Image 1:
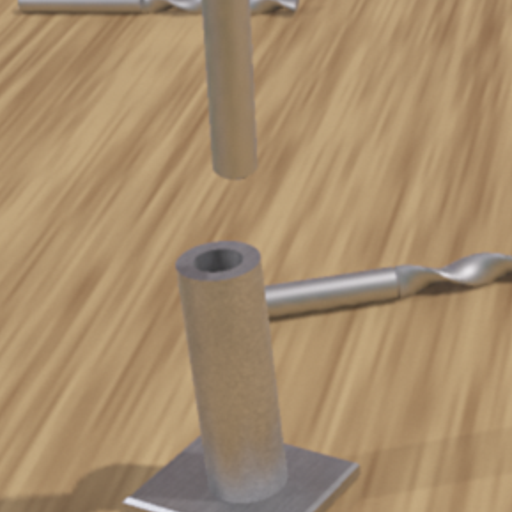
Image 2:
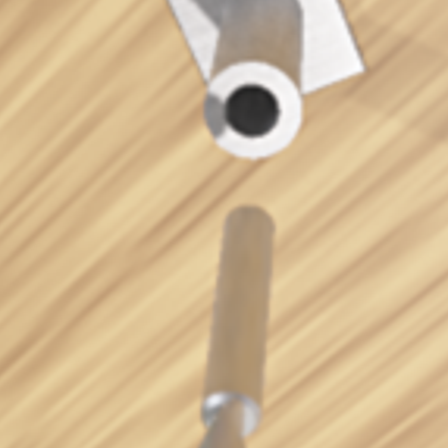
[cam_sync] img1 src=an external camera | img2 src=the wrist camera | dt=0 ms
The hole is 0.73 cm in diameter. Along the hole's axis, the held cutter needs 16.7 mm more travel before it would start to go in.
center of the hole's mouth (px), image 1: [218, 260]
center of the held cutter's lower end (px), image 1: [235, 170]
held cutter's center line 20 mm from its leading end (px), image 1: [227, 37]
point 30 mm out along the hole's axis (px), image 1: [191, 64]
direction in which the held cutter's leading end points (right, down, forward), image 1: [-0.03, 0.79, 0.61]
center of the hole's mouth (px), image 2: [252, 111]
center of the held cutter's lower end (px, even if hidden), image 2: [249, 223]
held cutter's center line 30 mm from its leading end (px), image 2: [233, 385]
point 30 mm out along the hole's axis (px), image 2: [240, 210]
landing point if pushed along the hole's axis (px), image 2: [255, 169]
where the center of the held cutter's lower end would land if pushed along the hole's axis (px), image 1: [248, 278]
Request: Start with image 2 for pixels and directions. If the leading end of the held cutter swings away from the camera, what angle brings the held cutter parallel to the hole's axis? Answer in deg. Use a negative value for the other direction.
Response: 8
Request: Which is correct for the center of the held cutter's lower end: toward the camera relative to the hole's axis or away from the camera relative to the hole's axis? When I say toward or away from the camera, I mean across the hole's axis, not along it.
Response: away
